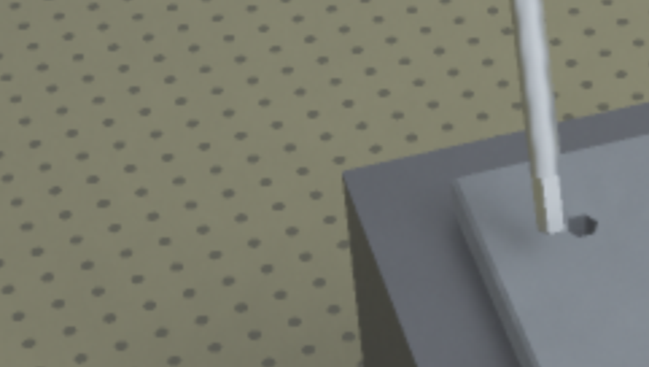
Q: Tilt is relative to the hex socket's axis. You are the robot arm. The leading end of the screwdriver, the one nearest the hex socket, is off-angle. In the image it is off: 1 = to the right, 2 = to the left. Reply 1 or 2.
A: 1

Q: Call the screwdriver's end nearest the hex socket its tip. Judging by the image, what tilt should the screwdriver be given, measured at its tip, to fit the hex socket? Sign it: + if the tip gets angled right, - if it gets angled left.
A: -5°

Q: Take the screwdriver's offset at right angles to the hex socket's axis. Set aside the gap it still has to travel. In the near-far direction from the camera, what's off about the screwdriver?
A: It's too near the camera.

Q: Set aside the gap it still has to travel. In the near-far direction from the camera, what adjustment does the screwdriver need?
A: Move it farther from the camera.

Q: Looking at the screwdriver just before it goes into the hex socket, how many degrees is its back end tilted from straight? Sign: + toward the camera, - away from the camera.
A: -17°

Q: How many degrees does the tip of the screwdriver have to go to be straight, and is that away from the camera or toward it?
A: 17°, away from the camera

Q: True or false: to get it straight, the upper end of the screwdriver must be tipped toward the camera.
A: True

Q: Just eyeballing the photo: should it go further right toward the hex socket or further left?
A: It should go further right.

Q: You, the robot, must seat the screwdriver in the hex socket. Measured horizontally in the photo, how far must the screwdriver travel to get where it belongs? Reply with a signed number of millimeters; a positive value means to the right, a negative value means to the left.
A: +4.7 mm

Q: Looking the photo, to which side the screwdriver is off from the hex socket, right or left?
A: Left
